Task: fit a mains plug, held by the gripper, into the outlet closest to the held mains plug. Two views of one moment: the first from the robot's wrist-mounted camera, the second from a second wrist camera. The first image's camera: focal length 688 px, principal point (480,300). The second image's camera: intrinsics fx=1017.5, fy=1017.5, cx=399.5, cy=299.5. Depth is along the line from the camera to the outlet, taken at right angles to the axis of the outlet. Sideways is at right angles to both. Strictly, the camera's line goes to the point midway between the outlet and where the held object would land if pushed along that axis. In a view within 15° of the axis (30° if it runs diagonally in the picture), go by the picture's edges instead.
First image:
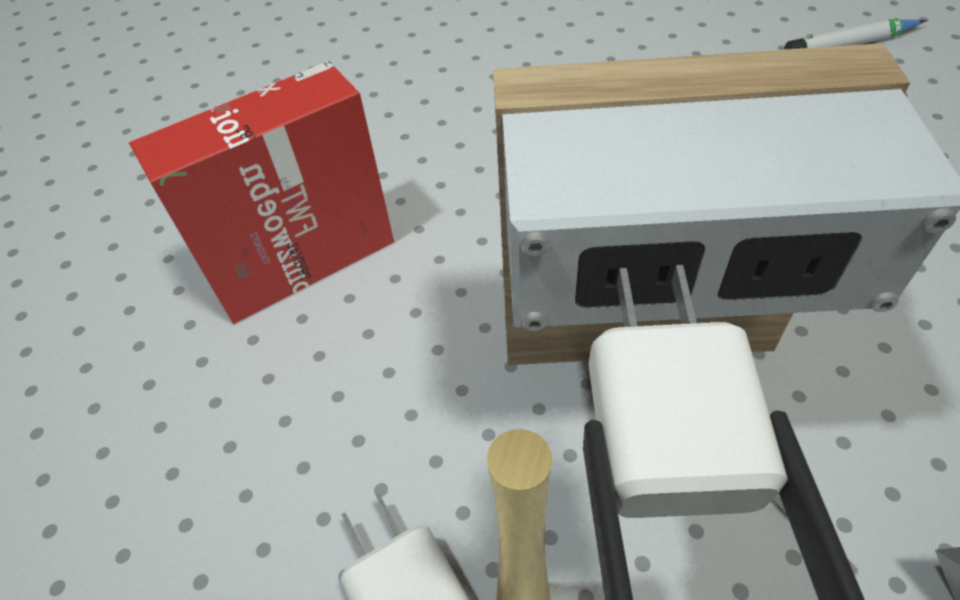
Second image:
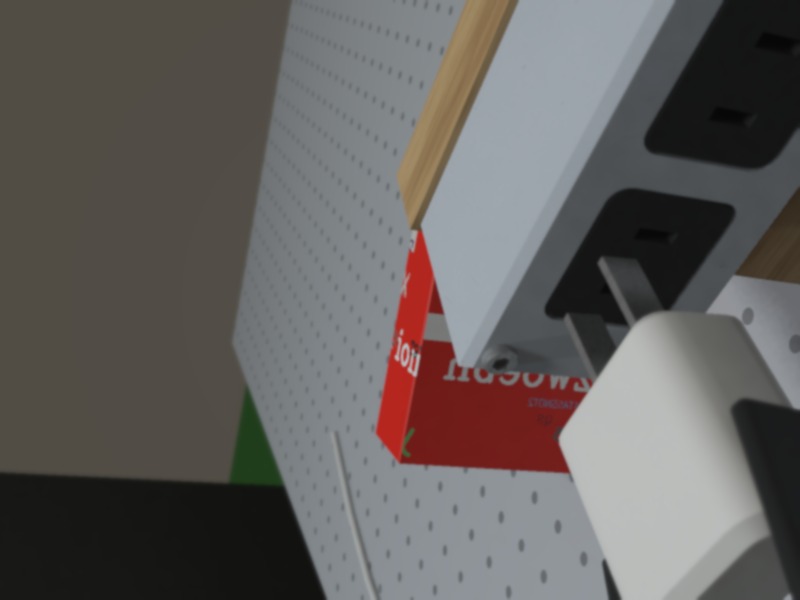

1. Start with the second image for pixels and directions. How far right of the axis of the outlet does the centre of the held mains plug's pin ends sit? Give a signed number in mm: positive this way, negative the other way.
-7
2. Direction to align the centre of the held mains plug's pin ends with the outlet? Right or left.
Right
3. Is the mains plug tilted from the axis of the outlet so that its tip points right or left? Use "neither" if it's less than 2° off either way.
Left
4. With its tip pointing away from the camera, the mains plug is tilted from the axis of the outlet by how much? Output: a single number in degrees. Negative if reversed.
-2.7
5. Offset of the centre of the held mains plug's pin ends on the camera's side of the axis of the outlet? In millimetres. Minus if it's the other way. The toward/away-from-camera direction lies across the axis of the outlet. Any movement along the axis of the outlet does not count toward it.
7
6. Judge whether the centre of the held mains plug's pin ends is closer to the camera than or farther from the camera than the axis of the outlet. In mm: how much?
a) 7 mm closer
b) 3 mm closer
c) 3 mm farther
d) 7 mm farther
a
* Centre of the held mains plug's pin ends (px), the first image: (649,273)
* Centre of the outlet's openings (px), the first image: (637,276)
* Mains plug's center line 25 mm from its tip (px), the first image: (668,369)
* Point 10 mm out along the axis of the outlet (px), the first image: (644,308)
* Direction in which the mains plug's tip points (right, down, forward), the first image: [-0.03, -0.83, 0.56]
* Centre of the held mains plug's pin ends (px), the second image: (598,288)
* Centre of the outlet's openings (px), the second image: (637,264)
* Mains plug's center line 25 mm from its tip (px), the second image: (659,411)
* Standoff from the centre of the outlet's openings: 8 mm
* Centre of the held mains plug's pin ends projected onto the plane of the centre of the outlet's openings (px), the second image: (584,255)
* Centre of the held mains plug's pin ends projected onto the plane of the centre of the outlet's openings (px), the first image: (643,249)
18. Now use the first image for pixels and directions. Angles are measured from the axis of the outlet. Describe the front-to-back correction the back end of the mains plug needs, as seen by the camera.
Leaning toward the camera
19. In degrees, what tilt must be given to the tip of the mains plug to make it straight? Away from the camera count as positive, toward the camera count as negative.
+3.7°
